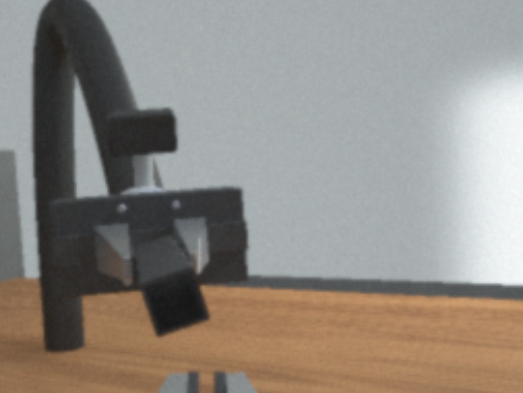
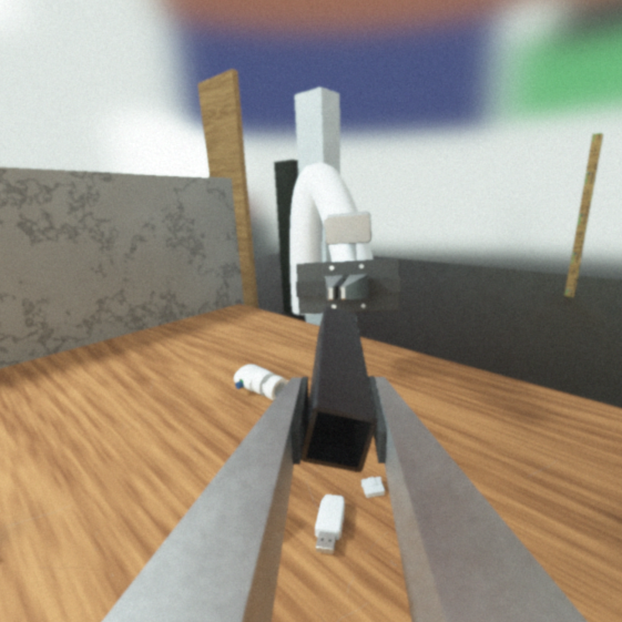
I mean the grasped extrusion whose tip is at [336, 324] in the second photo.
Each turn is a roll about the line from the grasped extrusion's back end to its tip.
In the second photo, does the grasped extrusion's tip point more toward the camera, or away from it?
away
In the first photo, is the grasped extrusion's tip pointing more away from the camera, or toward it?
toward
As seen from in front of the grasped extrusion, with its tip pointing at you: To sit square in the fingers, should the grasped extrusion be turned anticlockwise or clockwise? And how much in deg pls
14 degrees clockwise
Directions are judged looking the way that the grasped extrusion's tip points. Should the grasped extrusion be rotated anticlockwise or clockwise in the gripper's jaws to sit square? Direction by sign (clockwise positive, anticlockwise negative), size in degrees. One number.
-14
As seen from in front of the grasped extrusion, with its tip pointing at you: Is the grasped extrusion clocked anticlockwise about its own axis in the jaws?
yes
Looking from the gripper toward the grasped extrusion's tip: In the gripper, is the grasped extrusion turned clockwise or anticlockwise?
clockwise
